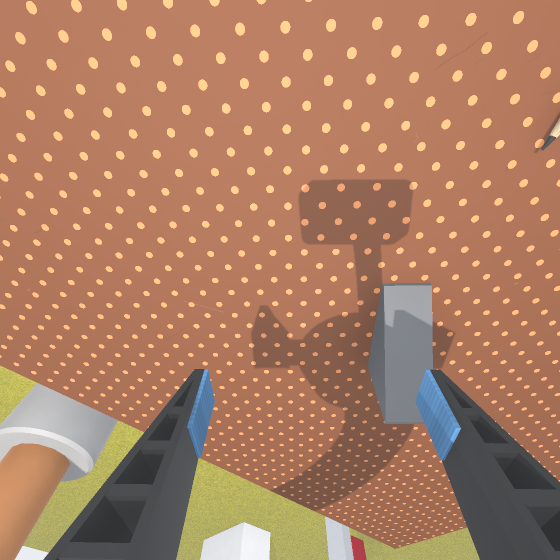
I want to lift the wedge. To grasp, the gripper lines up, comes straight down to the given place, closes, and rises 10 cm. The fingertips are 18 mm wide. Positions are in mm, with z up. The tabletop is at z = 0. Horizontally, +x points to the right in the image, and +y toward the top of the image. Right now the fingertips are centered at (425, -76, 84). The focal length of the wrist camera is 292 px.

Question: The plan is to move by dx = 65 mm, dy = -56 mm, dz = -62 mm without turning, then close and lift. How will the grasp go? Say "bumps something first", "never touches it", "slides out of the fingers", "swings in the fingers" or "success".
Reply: success

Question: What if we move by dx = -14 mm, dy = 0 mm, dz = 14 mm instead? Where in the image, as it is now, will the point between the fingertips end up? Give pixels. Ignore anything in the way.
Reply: (275, 417)

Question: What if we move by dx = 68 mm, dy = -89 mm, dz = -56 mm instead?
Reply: (397, 404)

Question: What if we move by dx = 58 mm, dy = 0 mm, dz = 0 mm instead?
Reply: (469, 387)

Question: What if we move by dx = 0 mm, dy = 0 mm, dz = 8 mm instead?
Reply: (316, 404)

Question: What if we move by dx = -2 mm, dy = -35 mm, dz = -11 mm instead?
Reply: (305, 414)

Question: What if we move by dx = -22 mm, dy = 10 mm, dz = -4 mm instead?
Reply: (257, 359)
